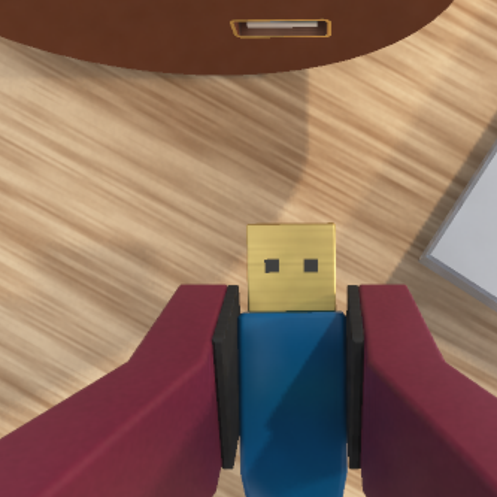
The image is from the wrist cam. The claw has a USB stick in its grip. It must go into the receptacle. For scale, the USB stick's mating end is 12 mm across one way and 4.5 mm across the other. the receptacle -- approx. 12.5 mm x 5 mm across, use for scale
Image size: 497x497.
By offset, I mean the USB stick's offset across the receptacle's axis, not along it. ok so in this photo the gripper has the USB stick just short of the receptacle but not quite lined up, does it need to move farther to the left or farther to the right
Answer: farther to the left
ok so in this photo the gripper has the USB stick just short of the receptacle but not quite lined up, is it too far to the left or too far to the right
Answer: too far to the right
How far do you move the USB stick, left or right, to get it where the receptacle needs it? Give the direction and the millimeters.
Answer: 1.4 mm left
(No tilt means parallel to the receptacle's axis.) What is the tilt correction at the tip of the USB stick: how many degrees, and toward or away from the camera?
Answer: 3° away from the camera
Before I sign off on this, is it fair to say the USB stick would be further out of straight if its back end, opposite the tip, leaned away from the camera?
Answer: Yes
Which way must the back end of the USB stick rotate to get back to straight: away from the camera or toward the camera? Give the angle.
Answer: Toward the camera, 3°
